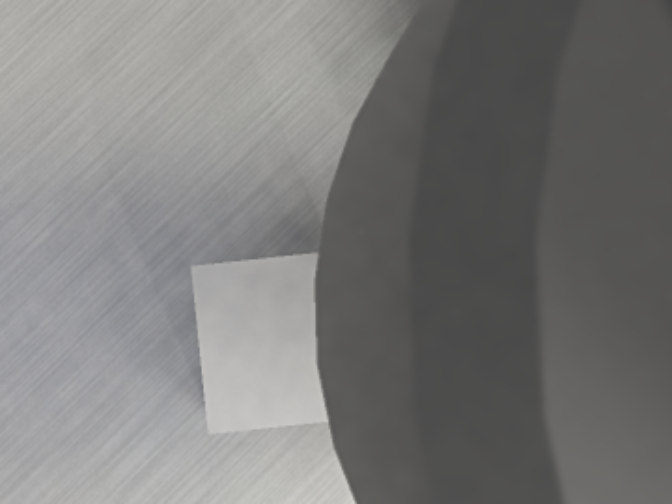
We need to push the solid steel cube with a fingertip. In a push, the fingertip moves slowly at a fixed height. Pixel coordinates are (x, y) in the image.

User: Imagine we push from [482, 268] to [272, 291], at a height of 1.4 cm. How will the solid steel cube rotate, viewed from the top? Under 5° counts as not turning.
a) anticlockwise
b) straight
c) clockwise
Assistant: a
